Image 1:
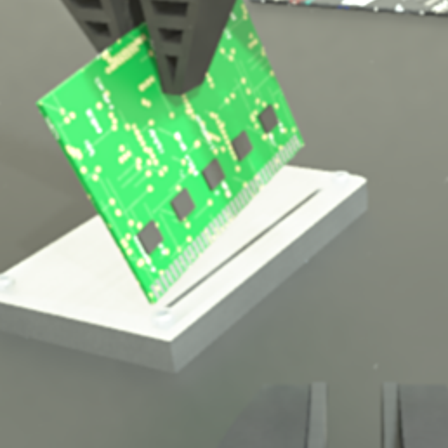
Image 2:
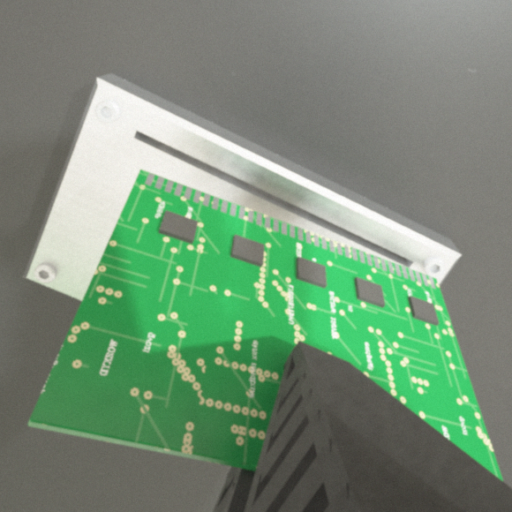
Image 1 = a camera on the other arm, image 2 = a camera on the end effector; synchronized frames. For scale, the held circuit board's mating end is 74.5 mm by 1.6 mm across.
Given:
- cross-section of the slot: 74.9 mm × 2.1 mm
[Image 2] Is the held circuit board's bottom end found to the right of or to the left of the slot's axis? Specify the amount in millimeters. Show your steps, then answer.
Leading end at (301, 230), slot at (279, 202)
Gap along the axis ≈ 9.1 mm
Pushed straight in, it lands at (301, 214)
Its miss has a component of 21.6 px to the right
Scale that way ≈ 4.1 px/mm
Offset = 21.6 / 4.1 = 5.3 mm
=> 5.3 mm right

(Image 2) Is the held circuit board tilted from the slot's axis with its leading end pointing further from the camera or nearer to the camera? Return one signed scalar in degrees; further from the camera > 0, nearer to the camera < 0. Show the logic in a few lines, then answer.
If it were straight, the held circuit board would be seen about 26° from end-on
It's seen about 44° from end-on
Its tail end leans 44 - 26 = 18° further from the camera, so its leading end points nearer to the camera
=> -18

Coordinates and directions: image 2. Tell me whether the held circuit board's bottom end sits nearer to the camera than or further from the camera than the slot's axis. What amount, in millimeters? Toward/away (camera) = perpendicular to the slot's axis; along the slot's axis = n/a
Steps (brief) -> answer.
Image 2: leading end at (301, 230), slot at (279, 202)
Image 1: leading end at (233, 217), slot at (251, 242)
Let g be the gap along the axis, d the offset away from image 2's camera, and s the offset to the right in image 2
s ≈ 5.3 mm
In image 2 it looks 5.9 mm out along the axis: 0.38 g + 0.92 d - 0.06 s = 5.9
In image 1 it looks 6.3 mm out along the axis: 0.91 g + 0.06 d - 0.41 s = 6.3
Solving: g = 9.1 mm, d = 3.0 mm
=> 3.0 mm further
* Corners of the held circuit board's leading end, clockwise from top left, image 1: (296, 148), (301, 147), (158, 300), (153, 301)
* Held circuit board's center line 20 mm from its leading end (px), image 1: (198, 144)
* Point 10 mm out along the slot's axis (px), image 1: (247, 205)
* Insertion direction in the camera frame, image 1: [0.05, 0.82, 0.58]
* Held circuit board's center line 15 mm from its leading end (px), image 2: (303, 283)
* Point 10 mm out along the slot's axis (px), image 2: (278, 219)
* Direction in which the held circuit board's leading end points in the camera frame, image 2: [0.00, -0.60, 0.80]
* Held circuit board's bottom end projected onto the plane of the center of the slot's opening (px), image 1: (237, 251)

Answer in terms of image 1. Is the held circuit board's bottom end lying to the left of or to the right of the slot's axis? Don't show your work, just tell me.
Left

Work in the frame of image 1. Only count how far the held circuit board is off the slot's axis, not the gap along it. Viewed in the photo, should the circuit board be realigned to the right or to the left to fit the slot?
Right
